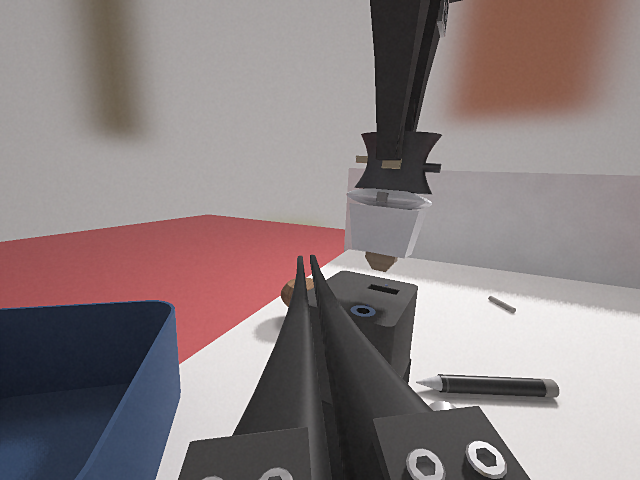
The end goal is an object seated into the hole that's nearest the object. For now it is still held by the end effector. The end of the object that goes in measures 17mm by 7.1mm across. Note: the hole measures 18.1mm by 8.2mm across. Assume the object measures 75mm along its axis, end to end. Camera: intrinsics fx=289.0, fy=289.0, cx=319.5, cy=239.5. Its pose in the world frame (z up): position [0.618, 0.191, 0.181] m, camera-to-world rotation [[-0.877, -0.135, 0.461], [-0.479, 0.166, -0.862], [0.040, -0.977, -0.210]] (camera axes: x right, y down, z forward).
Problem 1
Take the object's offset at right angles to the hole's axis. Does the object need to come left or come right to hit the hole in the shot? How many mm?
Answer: Right, 3.1 mm
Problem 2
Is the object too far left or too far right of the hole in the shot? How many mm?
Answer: Left, 3.1 mm
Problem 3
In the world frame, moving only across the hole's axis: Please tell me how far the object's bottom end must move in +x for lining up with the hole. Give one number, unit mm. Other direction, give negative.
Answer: -0.2
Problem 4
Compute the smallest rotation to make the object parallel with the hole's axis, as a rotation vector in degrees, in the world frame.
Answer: [-6, 2, 0]
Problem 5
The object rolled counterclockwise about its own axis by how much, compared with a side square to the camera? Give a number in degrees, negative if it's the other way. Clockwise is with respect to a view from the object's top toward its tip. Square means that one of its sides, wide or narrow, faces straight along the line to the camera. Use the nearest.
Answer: -14.9
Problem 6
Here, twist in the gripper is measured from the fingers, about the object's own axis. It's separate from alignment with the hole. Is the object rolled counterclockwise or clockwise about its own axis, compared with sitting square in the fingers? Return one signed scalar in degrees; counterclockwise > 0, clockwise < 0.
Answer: 0.0
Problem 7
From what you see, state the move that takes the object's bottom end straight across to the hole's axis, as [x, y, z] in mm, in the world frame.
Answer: [-0.2, -11.2, 0.0]
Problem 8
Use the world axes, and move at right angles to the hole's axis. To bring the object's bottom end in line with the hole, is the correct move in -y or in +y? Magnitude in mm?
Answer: 11.2 mm -y
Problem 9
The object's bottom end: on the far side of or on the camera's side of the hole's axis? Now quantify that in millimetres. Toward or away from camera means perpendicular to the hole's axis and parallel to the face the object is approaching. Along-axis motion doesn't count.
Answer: 10.8 mm to the camera's side
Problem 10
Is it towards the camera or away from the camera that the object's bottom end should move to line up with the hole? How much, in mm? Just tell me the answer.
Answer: 10.8 mm away
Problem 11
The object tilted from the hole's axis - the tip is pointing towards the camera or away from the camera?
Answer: towards
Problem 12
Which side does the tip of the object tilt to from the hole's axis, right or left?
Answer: left
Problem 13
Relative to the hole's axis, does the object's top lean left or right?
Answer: right
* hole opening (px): (383, 289)
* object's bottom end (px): (379, 270)
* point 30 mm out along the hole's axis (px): (387, 242)
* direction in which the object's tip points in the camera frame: [-0.11, 0.98, 0.14]
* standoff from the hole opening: 15.3 mm
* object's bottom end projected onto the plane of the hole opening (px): (377, 295)
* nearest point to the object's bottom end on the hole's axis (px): (385, 265)
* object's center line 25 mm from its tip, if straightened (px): (383, 227)
